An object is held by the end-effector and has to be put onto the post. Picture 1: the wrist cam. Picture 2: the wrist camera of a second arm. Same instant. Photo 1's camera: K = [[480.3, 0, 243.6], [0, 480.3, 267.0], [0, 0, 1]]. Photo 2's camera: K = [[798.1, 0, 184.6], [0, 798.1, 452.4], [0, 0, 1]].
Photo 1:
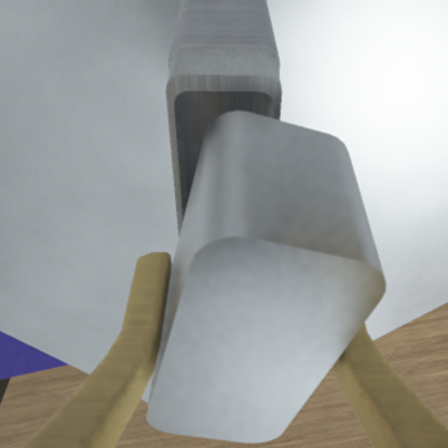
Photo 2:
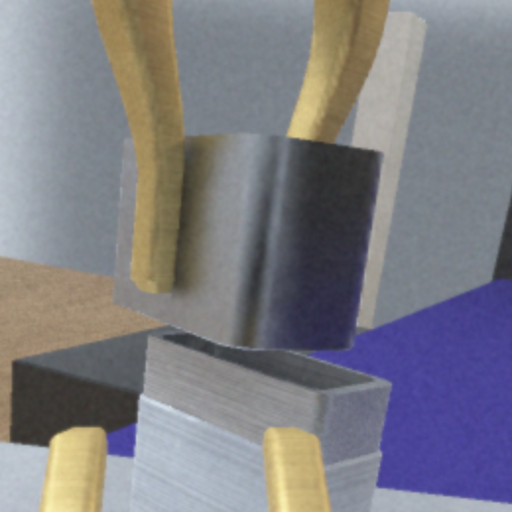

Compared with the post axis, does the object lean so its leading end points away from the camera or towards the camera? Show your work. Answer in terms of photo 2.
If it were straight, the object would be seen about 80° from end-on
It's seen about 82° from end-on
Its tail end leans 82 - 80 = 2° away from the camera, so its leading end points towards the camera
Final answer: Towards
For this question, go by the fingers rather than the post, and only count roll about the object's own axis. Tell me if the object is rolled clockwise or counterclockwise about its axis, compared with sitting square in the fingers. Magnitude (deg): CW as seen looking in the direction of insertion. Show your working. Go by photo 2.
Across its leading end, its midline runs from (159, 321) to (279, 324)
Square in the fingers, that would run from (170, 325) to (267, 321)
So it's rolled about 16° clockwise
Final answer: Clockwise, 16 degrees
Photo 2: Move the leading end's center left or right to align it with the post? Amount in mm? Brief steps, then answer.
Leading end at (221, 323), post at (262, 356)
Gap along the axis ≈ 4.7 mm
Pushed straight on, it lands at (218, 349)
Its miss has a component of 44.7 px left
Scale that way ≈ 5.66 px/mm
Offset = 44.7 / 5.66 = 7.9 mm
Final answer: Right, 7.9 mm
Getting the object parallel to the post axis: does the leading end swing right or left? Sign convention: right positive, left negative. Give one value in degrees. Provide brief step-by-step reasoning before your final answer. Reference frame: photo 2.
Leading end at (221, 323)
20 mm back along its center line: (234, 204)
If it were straight, that would be at (235, 205)
The difference has a component of 1.2 px left
At about 5.94 px/mm, that's 1.2 / 5.94 = 0.2 mm
Its tail end leans asin(0.2 / 20) = 1° that way, so its leading end points right
Final answer: -1
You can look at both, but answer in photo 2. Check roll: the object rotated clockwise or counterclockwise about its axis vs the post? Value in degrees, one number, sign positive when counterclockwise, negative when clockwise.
-15
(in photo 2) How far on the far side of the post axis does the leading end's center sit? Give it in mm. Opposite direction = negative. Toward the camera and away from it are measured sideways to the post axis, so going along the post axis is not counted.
1.8
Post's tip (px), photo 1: (224, 191)
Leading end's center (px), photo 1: (245, 235)
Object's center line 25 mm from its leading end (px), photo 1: (246, 342)
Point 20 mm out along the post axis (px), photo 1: (224, 262)
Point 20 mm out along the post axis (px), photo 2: (278, 240)
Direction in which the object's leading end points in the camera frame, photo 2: [-0.10, 0.95, 0.30]
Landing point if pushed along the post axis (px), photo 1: (245, 220)
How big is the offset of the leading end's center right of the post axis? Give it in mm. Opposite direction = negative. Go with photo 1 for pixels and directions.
3.8
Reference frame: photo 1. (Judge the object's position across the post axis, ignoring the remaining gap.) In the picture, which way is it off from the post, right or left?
right
